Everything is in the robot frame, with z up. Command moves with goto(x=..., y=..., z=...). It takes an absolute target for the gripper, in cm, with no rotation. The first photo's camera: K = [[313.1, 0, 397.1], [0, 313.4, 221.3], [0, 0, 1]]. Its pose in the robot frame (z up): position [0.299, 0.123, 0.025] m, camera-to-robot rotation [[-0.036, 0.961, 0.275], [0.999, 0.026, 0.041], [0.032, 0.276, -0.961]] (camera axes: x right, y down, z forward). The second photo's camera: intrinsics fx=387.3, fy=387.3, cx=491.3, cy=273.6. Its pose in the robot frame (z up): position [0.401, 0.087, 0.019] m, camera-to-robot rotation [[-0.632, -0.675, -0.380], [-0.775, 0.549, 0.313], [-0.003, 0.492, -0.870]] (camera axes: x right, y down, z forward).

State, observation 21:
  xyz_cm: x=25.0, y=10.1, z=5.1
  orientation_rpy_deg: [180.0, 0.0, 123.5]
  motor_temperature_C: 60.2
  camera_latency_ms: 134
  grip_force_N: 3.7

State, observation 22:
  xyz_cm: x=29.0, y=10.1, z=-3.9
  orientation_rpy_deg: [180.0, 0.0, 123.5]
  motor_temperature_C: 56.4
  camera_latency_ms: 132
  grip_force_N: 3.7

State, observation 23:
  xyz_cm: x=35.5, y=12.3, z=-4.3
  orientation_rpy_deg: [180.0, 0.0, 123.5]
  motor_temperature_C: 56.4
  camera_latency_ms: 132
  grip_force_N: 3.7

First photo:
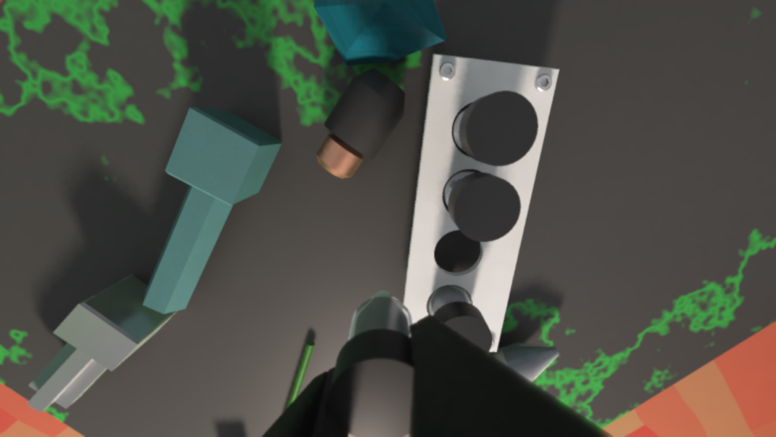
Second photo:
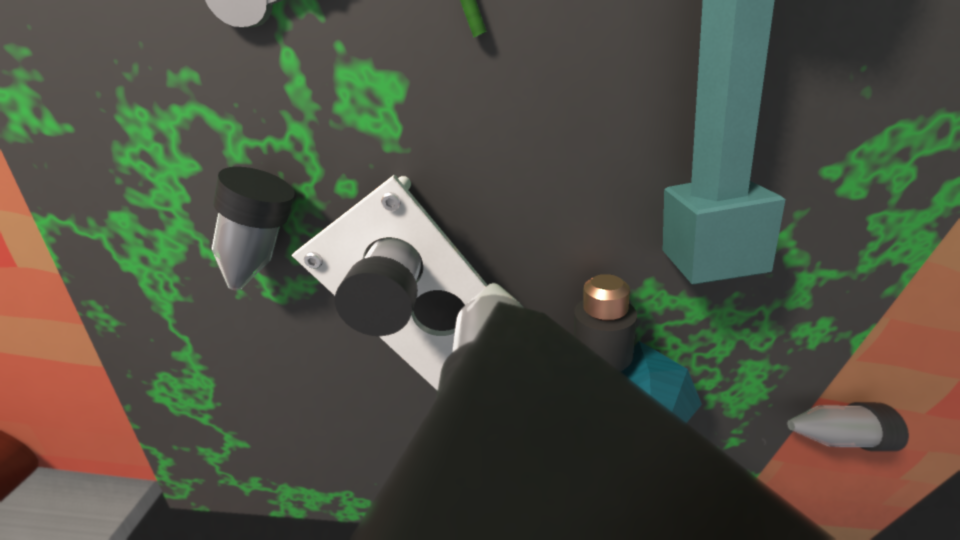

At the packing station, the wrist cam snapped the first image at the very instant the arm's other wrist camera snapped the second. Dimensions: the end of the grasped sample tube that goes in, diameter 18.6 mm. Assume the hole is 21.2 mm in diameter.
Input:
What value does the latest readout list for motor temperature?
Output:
56.4 C

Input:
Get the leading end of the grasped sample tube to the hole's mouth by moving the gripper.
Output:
goto(x=34.8, y=15.5, z=-6.8)
